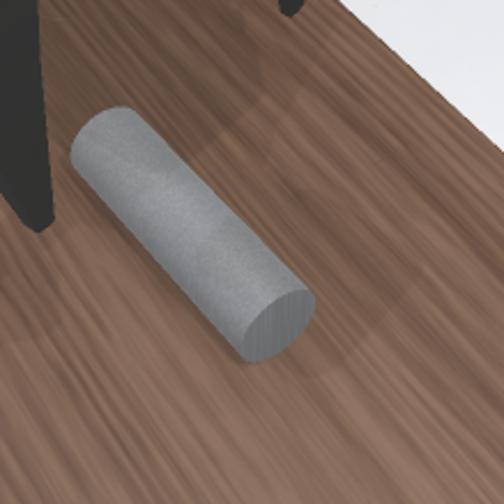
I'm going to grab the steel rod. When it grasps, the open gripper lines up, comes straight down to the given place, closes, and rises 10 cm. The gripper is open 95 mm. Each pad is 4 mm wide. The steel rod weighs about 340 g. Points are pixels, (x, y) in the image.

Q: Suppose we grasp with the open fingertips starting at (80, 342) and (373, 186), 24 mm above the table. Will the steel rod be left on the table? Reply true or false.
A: true
